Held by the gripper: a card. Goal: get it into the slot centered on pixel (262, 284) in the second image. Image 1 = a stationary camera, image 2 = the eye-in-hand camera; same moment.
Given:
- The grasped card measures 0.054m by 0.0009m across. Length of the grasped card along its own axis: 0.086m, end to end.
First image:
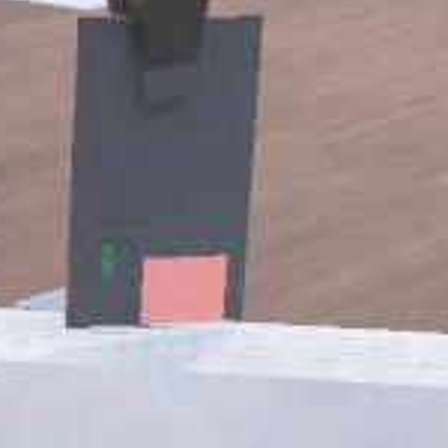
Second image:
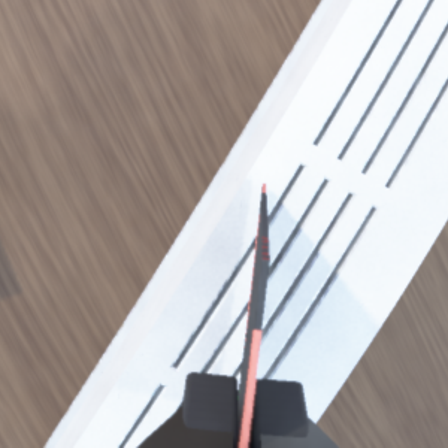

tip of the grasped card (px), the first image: (154, 324)
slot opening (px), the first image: (170, 335)
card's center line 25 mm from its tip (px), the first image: (159, 237)
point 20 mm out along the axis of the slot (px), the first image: (174, 267)
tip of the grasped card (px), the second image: (250, 304)
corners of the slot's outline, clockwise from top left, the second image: (322, 182), (327, 185), (203, 379), (198, 376)
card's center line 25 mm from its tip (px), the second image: (248, 336)
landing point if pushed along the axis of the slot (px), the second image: (249, 300)
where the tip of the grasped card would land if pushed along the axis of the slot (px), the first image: (153, 334)
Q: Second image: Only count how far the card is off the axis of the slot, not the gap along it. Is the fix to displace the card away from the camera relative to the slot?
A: No
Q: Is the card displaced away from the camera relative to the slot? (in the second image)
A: Yes
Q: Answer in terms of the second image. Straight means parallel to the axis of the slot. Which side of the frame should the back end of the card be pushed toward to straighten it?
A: Right
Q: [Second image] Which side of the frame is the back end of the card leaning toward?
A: Left
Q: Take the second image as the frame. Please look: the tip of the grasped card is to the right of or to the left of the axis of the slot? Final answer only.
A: left
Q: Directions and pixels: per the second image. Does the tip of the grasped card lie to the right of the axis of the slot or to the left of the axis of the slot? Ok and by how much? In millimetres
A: left, 4 mm
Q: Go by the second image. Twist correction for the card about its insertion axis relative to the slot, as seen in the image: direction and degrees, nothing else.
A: clockwise 25°
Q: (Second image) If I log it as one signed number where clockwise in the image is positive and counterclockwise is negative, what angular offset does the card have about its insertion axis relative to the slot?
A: -25°
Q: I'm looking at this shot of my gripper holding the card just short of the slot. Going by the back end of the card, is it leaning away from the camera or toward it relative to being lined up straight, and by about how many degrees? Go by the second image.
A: Toward the camera, 4°
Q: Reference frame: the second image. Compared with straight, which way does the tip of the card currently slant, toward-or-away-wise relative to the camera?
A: Away from the camera
